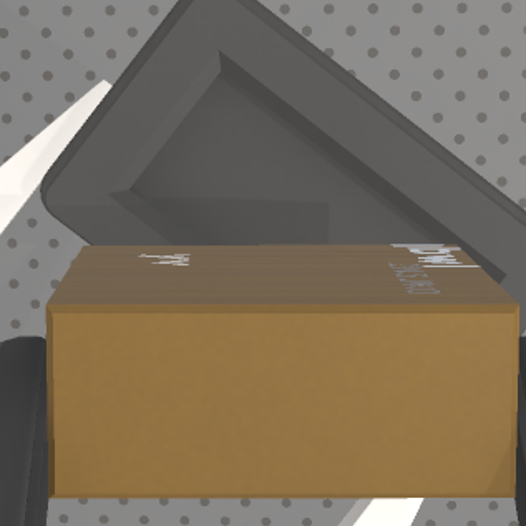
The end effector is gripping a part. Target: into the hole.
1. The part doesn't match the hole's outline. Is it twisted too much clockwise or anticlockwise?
anticlockwise

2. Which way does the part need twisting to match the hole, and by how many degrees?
Clockwise, 38°

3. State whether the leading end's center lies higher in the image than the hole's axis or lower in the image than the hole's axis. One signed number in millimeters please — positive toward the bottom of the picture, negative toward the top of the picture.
6.0

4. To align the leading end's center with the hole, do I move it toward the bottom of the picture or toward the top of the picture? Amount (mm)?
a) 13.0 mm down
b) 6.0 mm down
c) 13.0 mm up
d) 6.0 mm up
d

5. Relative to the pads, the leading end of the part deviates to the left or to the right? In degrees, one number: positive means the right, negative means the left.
0

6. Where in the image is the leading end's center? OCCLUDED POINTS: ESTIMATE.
(270, 321)

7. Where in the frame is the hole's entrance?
(307, 234)

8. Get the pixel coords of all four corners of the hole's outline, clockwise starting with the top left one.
(221, 71), (485, 277), (391, 393), (127, 191)

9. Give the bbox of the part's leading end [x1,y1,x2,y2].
[90, 250, 449, 391]

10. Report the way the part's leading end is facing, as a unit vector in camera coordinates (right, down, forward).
[0.00, -0.10, 0.99]

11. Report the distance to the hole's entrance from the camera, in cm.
17.7 cm

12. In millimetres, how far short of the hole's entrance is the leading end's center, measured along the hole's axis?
Can't tell exactly when looking along the axis: roughly 15 to 34 mm. A look from the side would help.

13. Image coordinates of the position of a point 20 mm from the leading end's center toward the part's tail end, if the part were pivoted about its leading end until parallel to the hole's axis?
(276, 366)

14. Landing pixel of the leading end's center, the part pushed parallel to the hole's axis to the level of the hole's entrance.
(264, 279)
